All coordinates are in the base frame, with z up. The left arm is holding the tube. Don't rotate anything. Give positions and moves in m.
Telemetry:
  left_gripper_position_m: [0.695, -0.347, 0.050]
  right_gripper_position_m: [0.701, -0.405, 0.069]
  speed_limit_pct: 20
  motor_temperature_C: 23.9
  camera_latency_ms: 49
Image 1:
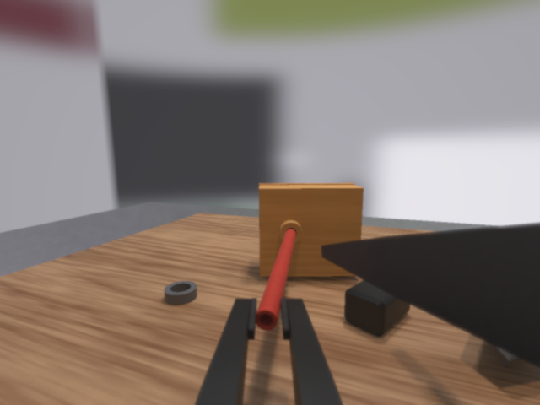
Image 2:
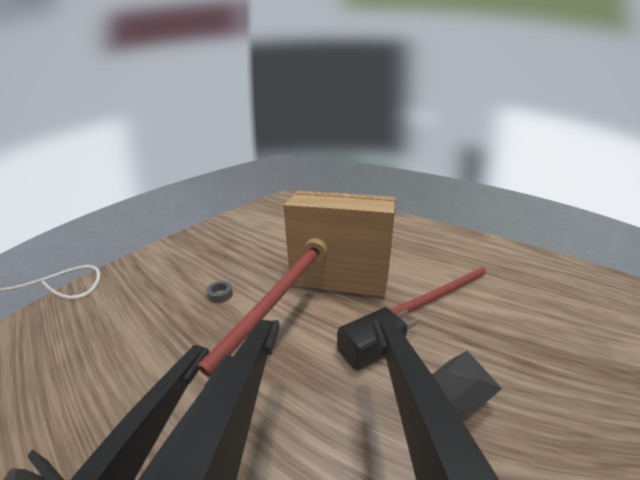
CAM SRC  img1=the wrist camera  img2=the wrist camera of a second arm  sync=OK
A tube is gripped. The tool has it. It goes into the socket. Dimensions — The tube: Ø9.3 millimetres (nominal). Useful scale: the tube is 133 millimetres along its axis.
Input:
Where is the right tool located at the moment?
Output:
[0.701, -0.405, 0.069]

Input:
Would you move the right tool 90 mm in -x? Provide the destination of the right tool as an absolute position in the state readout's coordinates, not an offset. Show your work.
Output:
Now at [0.701, -0.405, 0.069]
Move by [-0.090, 0.000, 0.000]
x: 0.701 - 0.090 = 0.611
y: -0.405 + 0.000 = -0.405
z: 0.069 + 0.000 = 0.069
Answer: [0.611, -0.405, 0.069]
